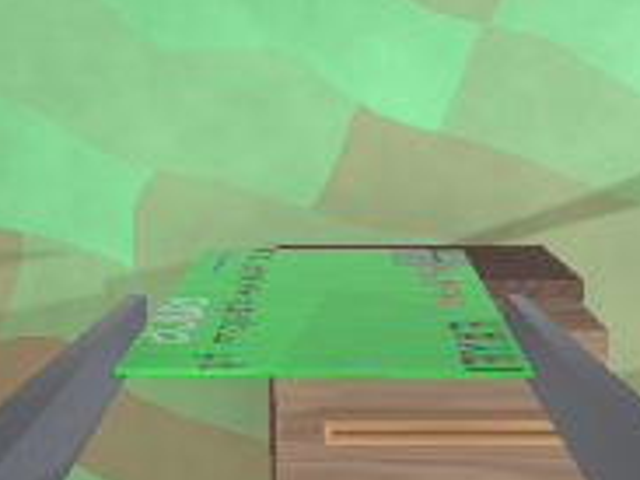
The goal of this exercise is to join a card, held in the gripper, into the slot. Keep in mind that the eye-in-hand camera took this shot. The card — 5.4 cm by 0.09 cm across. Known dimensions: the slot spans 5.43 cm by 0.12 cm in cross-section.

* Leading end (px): [333, 251]
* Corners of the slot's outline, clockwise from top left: [337, 431], [574, 431], [573, 436], [337, 436]
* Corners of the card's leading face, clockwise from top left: [211, 248], [455, 249], [455, 253], [211, 252]
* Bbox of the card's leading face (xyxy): [211, 248, 455, 253]
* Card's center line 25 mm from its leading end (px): [331, 275]
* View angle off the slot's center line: 21 degrees
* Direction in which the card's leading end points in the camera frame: [0.02, -0.20, 0.98]
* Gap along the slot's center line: 4 mm
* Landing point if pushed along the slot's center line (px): [333, 248]

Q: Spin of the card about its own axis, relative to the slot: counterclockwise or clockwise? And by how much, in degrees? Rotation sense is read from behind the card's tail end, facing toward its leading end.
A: 0 degrees

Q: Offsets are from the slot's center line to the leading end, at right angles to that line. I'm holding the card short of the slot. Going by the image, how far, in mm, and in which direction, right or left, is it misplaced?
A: 16 mm, left

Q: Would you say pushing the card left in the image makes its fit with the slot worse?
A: Yes

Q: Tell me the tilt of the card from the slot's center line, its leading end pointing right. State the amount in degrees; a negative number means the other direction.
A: 1

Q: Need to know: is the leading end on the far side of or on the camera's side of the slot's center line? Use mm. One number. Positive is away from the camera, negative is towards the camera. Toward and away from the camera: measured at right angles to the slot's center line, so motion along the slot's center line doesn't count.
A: -47
